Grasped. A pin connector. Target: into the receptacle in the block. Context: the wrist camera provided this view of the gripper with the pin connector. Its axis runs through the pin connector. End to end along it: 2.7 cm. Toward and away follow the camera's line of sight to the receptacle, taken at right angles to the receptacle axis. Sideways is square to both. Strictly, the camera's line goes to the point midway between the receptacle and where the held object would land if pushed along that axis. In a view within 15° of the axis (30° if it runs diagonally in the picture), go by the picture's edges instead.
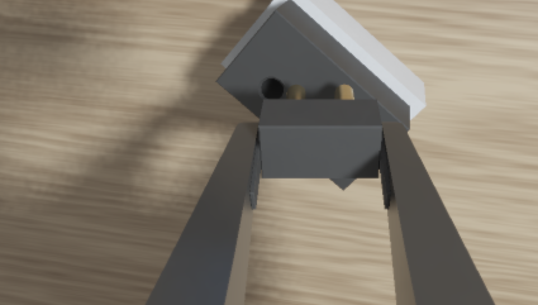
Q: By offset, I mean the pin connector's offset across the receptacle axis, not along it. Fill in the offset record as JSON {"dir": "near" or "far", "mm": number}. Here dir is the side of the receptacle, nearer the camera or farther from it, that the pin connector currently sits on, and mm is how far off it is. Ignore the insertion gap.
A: {"dir": "near", "mm": 10.4}
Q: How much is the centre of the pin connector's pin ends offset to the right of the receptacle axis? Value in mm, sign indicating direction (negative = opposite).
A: +5.8
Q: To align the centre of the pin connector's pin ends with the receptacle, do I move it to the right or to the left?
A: Left
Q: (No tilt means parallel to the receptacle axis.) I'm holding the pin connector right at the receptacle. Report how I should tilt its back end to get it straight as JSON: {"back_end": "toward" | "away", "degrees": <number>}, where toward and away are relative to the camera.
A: {"back_end": "toward", "degrees": 3.2}
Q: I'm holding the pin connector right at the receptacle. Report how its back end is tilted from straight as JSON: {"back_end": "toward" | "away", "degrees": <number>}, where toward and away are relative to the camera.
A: {"back_end": "away", "degrees": 3.2}
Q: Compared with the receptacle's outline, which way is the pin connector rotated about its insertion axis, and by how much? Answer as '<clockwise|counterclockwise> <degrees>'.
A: counterclockwise 40.3
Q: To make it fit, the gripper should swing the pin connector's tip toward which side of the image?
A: Right
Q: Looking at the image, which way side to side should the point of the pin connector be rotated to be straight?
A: Right
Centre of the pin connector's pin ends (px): [320, 92]
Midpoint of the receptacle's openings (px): [288, 104]
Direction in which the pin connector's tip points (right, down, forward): [0.00, -0.48, 0.88]
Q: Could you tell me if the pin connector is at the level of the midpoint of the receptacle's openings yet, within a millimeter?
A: No
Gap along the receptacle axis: 7.4 mm
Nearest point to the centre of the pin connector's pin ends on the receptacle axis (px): [282, 114]
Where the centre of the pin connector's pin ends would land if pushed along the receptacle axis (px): [324, 83]
